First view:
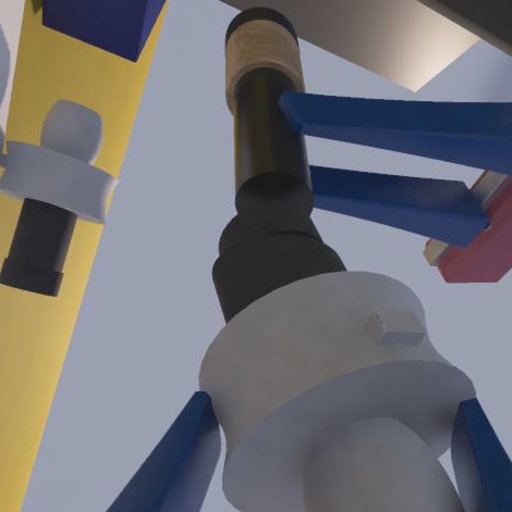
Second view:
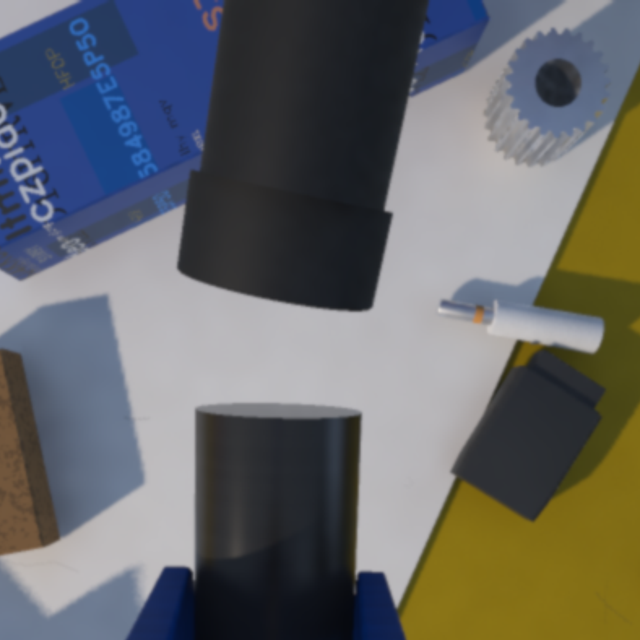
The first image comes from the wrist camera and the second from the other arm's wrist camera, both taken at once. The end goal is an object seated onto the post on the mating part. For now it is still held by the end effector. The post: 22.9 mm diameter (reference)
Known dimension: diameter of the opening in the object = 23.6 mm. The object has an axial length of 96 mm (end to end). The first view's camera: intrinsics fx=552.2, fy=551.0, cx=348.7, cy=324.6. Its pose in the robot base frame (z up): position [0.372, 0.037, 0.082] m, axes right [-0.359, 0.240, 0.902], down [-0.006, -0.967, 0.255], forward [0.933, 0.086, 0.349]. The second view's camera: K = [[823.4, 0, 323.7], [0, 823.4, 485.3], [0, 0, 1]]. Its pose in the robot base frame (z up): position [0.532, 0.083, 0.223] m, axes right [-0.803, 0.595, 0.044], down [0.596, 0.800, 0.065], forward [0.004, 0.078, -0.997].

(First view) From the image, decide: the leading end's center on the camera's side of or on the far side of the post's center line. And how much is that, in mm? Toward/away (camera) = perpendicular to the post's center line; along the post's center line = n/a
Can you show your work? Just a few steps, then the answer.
The first view: leading end at (268, 243), post at (274, 204)
The second view: leading end at (275, 288), post at (278, 409)
Let g be the gap along the axis, d the offset away from the first view's camera, and s the offset to the right in the first view
s ≈ -2.7 mm
In the first view it looks 10.3 mm out along the axis: 0.64 g + 0.76 d + 0.01 s = 10.3
In the second view it looks 16.6 mm out along the axis: 1.0 g - 0.03 d - 0.08 s = 16.6
Solving: g = 16.4 mm, d = -0.2 mm
Final answer: camera's side, 0.2 mm

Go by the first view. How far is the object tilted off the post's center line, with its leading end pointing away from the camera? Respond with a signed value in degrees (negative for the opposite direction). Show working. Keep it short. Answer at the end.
If it were straight, the object would be seen about 44° from end-on
It's seen about 40° from end-on
Its back end leans 44 - 40 = 4° towards the camera, so its leading end points away from the camera
Final answer: 4

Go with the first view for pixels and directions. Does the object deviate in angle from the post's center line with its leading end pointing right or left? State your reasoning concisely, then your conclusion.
Leading end at (268, 243)
50 mm back along its center line: (327, 383)
If it were straight, that would be at (278, 402)
The difference has a component of 50.0 px right
At about 4.61 px/mm, that's 50.0 / 4.61 = 10.8 mm
Its back end leans asin(10.8 / 50) = 12° that way, so its leading end points left
Final answer: left
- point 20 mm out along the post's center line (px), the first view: (278, 252)
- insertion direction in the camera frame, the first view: [-0.13, -0.79, 0.60]
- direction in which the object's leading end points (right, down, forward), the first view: [-0.35, -0.70, 0.62]
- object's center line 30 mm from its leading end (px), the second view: (318, 47)
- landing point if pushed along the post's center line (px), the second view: (273, 408)
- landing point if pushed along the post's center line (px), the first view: (265, 203)
